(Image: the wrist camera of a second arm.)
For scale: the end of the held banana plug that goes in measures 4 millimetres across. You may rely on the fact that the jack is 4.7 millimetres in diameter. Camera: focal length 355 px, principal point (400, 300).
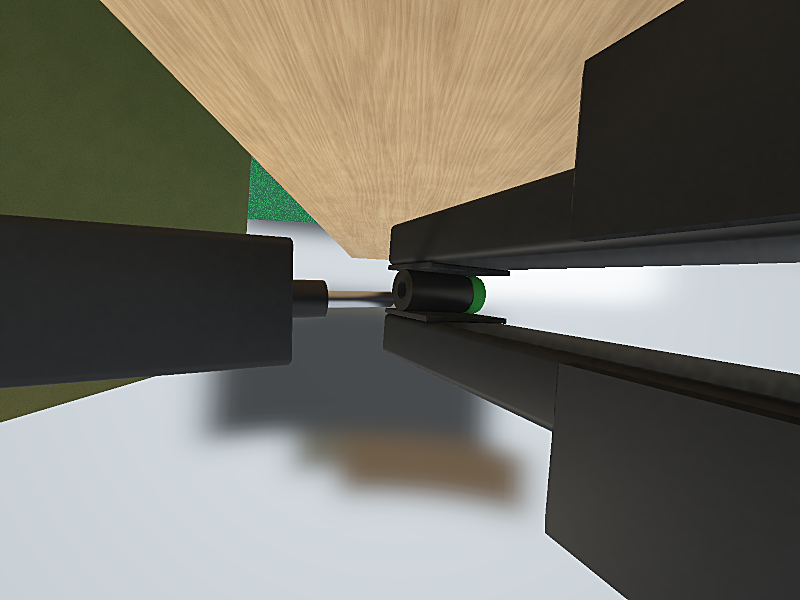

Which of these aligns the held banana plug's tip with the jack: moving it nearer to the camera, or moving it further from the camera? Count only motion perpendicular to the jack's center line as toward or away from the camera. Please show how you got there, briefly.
Leading end at (392, 299), jack at (401, 289)
Gap along the axis ≈ 1.8 mm
Pushed straight in, it lands at (398, 299)
Its miss has a component of 3.0 px further from the camera
Scale that way ≈ 1.88 px/mm
Offset = 3.0 / 1.88 = 1.6 mm
Final answer: Nearer
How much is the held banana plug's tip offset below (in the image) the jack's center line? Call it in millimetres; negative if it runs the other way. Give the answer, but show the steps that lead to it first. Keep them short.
Leading end at (392, 299), jack at (401, 289)
Gap along the axis ≈ 1.8 mm
Pushed straight in, it lands at (398, 299)
Its miss has a component of 10.0 px toward the bottom of the picture
Scale that way ≈ 3.88 px/mm
Offset = 10.0 / 3.88 = 2.6 mm
Final answer: 2.6
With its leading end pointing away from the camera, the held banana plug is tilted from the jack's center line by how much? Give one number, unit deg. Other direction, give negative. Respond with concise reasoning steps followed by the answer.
If it were straight, the held banana plug would be seen about 62° from end-on
It's seen about 64° from end-on
Its back end leans 64 - 62 = 2° further from the camera, so its leading end points nearer to the camera
Final answer: -2
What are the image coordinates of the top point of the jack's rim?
(402, 280)
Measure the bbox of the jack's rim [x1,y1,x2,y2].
[397, 280, 406, 298]
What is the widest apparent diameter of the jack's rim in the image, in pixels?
18
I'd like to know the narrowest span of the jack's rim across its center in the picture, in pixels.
9
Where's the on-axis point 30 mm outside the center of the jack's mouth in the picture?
(280, 281)
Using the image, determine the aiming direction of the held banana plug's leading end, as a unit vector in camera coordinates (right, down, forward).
[0.89, 0.00, 0.46]
